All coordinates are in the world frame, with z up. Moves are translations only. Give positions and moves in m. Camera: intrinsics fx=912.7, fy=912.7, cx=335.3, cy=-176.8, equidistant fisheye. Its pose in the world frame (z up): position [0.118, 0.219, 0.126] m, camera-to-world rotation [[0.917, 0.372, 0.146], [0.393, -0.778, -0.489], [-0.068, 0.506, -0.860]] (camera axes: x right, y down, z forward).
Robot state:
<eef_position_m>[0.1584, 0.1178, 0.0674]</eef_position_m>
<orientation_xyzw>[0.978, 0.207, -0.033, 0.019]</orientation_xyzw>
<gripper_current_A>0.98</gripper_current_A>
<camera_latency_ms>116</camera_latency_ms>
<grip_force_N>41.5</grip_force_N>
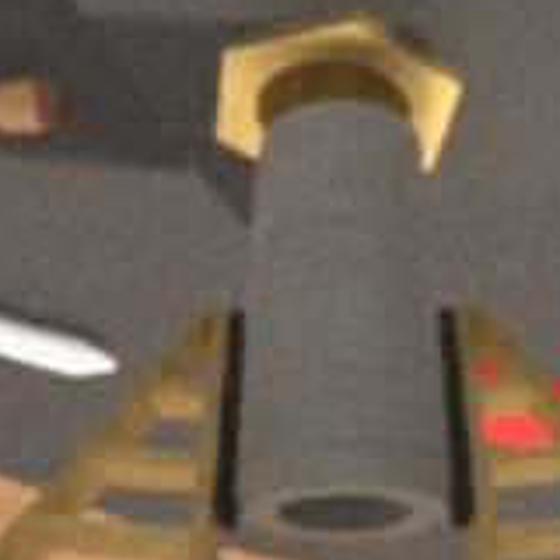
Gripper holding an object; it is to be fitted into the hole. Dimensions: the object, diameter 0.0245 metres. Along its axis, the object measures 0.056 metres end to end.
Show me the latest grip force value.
41.5 N
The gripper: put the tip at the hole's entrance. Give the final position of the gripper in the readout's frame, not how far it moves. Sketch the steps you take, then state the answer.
Now at [0.1584, 0.1178, 0.0674]
Move by [-0.0015, -0.0007, -0.0080]
x: 0.1584 - 0.0015 = 0.1569
y: 0.1178 - 0.0007 = 0.1171
z: 0.0674 - 0.0080 = 0.0594
Answer: [0.1569, 0.1171, 0.0594]
